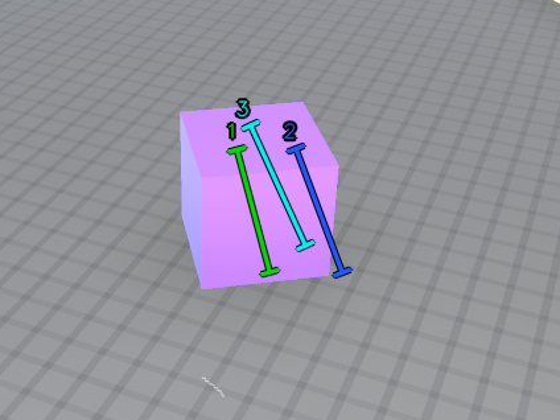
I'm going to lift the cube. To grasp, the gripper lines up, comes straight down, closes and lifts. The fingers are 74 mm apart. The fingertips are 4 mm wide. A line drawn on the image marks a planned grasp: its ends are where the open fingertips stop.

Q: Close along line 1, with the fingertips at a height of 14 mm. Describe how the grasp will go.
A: It's held firmly, and lifts cleanly.
